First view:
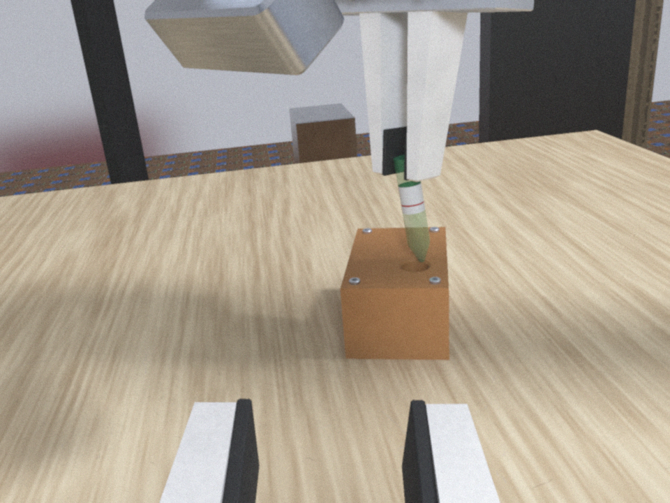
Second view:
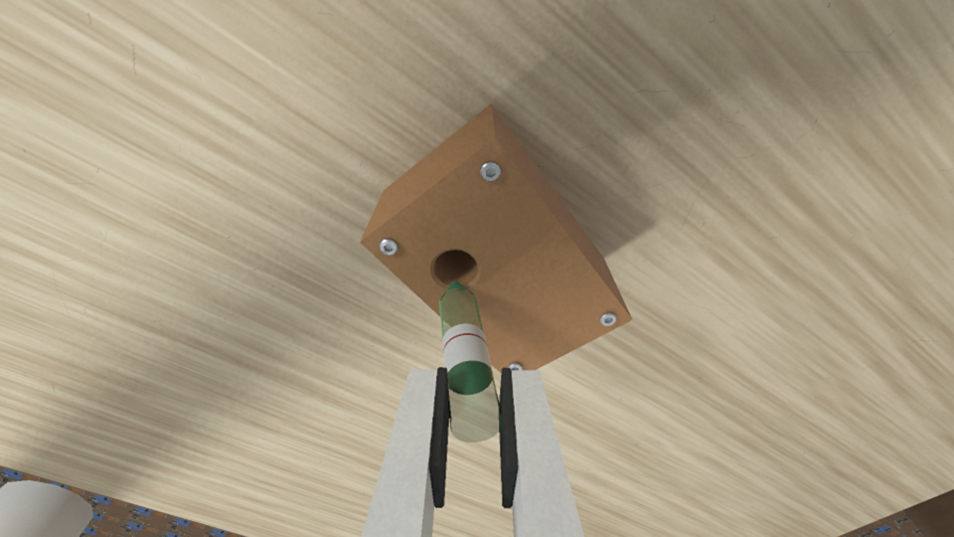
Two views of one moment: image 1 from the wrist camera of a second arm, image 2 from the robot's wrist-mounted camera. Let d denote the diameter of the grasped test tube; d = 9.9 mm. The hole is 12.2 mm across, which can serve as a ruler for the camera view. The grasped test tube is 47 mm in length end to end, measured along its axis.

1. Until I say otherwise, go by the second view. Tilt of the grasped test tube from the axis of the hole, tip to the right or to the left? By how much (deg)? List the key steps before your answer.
Tip at (455, 284)
30 mm back along its center line: (466, 359)
If it were straight, that would be at (449, 364)
The difference has a component of 17.2 px to the right
At about 4.54 px/mm, that's 17.2 / 4.54 = 3.8 mm
Its back end leans asin(3.8 / 30) = 7° that way, so its tip points to the left
Answer: left, 7°
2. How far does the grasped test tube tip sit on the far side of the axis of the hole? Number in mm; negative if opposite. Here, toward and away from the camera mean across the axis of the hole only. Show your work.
The second view: tip at (455, 284), hole at (455, 270)
The first view: tip at (421, 261), hole at (414, 265)
Let g be the gap along the axis, d the offset away from the second view's camera, and s the offset to the right in the second view
s ≈ 0.2 mm
In the second view it looks 4.0 mm out along the axis: 0.56 g + 0.83 d = 4.0
In the first view it looks 1.7 mm out along the axis: 0.91 g + 0.29 d + 0.3 s = 1.7
Solving: g = 0.3 mm, d = 4.6 mm
Answer: +4.6
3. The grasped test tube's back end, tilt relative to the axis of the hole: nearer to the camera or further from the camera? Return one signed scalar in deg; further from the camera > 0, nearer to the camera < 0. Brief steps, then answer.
Tip at (455, 284)
30 mm back along its center line: (466, 359)
If it were straight, that would be at (449, 364)
The difference has a component of 4.8 px nearer to the camera
At about 3.23 px/mm, that's 4.8 / 3.23 = 1.5 mm
Its back end leans asin(1.5 / 30) = 3° that way, so its tip points further from the camera
Answer: -3
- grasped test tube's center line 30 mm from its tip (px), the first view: (411, 196)
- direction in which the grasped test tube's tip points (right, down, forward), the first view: [0.19, 0.93, 0.32]
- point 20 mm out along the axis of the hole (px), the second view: (451, 318)
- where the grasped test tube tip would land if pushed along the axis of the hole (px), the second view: (455, 284)
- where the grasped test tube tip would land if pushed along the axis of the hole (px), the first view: (421, 261)
